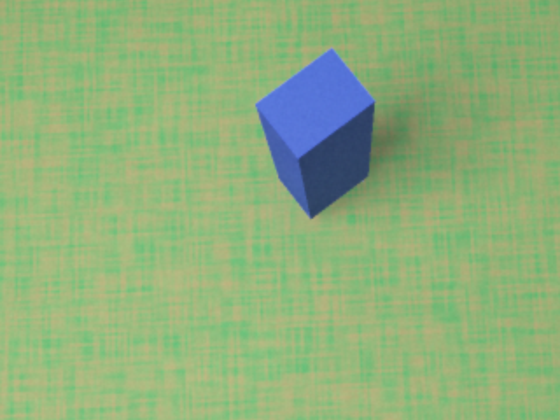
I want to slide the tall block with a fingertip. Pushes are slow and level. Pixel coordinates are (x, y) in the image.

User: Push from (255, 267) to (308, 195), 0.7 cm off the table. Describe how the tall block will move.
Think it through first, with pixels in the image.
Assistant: In the image, it goes mostly up.
The center of mass is at (319, 145). Projected to the push's height, it's at (323, 173).
The push's line passes through the center of mass.
Pushing up, through the center of mass, slides it with almost no turn.
Answer: It slides along with almost no turn.
